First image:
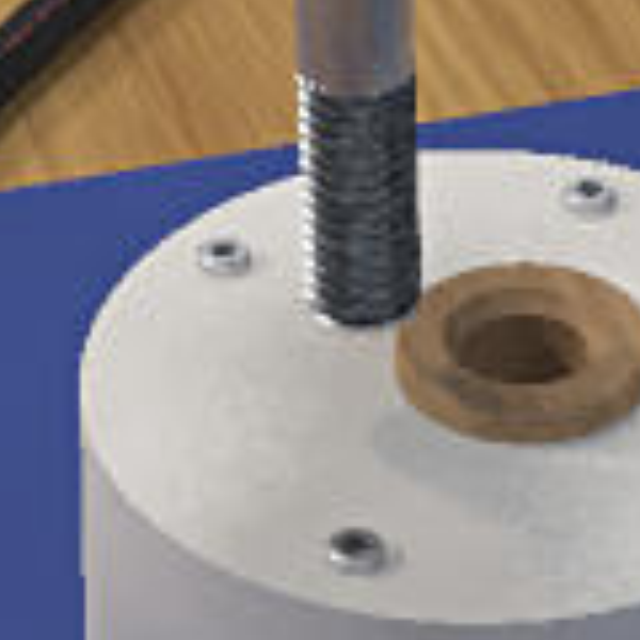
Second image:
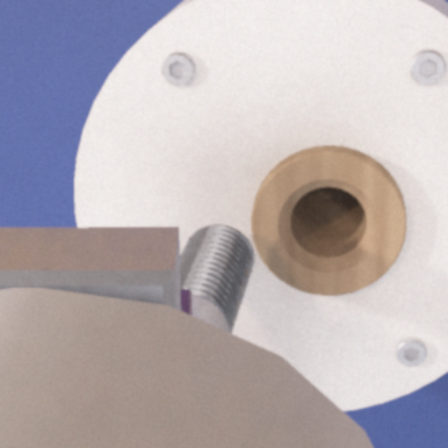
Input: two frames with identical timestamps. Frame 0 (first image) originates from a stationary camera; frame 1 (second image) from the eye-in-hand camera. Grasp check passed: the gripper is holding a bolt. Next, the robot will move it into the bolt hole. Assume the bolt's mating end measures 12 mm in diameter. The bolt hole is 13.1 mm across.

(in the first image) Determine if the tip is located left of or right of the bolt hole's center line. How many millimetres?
left, 16.2 mm
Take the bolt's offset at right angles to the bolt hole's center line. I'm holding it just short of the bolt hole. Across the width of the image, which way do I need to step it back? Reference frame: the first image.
To the right.
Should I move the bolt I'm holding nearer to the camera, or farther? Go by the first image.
I should move it farther.
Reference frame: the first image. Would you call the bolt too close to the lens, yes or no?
Yes
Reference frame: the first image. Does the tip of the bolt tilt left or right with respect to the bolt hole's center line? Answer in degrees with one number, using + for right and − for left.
2
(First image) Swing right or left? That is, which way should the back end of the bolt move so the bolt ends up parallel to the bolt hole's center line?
right
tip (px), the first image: [364, 302]
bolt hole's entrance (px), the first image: [525, 334]
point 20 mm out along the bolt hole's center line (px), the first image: [527, 167]
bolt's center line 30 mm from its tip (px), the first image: [355, 44]
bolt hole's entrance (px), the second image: [327, 227]
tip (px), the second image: [219, 256]
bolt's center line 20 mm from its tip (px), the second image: [197, 307]
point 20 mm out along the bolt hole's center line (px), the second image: [324, 275]
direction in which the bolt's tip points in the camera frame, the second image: [0.16, -0.39, 0.91]
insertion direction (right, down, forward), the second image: [0.13, -0.41, 0.90]
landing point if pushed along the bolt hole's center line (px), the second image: [226, 236]
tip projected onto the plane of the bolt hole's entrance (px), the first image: [364, 374]
